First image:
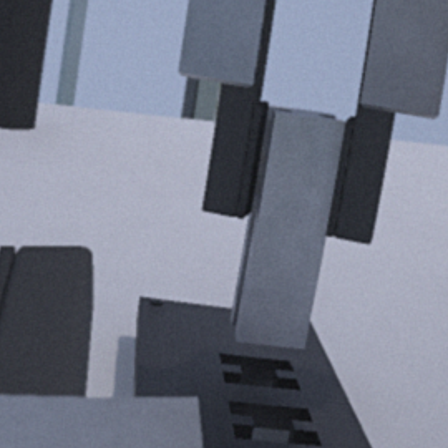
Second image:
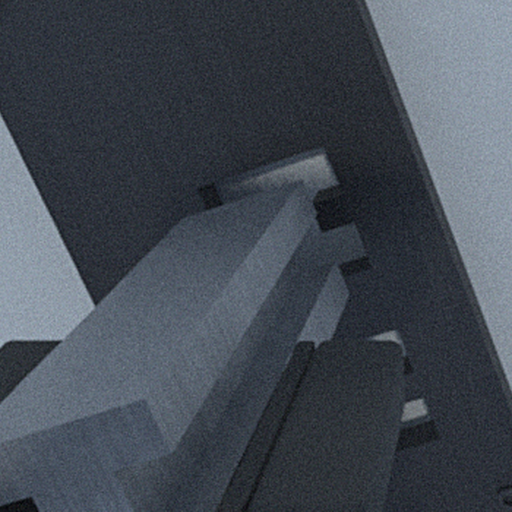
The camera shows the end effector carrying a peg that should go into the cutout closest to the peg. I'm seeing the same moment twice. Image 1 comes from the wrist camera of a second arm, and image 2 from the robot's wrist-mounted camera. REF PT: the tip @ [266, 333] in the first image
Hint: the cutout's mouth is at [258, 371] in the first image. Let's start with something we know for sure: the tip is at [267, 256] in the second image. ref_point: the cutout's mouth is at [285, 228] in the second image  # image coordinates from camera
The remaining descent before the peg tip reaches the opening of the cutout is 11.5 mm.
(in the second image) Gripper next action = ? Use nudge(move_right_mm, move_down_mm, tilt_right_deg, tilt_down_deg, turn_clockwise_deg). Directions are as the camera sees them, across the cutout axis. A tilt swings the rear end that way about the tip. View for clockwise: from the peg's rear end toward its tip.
nudge(0.0, 0.0, 0, 0, 0)
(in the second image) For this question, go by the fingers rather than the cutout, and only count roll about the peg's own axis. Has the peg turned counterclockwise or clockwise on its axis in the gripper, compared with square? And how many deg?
18° counterclockwise
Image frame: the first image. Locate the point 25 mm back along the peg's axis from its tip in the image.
[282, 246]
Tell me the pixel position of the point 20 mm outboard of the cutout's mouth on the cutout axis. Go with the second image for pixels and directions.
[252, 279]
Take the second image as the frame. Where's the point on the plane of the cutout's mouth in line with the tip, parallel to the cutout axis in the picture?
[285, 228]
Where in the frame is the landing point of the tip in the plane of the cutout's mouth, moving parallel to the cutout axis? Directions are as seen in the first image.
[258, 371]
